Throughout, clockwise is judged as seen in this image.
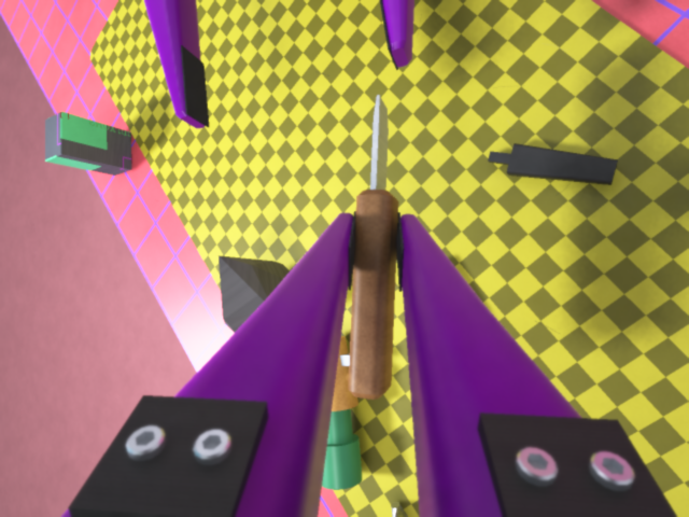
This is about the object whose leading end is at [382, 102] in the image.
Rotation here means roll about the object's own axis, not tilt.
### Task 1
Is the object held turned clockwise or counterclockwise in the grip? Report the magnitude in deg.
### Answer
Counterclockwise, 13 deg

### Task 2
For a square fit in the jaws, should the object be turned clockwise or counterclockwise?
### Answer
Clockwise
